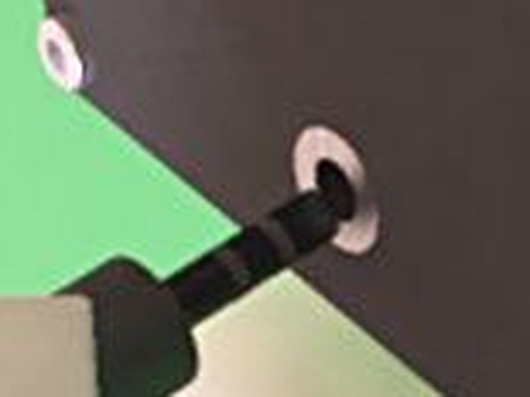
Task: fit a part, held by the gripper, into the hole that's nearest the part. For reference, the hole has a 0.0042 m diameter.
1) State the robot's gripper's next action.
Swing the part's rear end 6 degrees up in the image and 4 degrees away from the camera, pivoting on its leading end. Shift the part 0.8 mm up in the image and 1.6 mm toward the camera. Then push it straight in.
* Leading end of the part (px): (326, 210)
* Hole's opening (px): (336, 189)
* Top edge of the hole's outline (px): (321, 157)
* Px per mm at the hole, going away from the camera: 8.4
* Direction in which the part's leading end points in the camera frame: [0.80, -0.51, 0.31]
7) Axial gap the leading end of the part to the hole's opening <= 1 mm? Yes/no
Yes
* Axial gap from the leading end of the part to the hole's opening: 0.3 mm
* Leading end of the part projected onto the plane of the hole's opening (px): (330, 208)
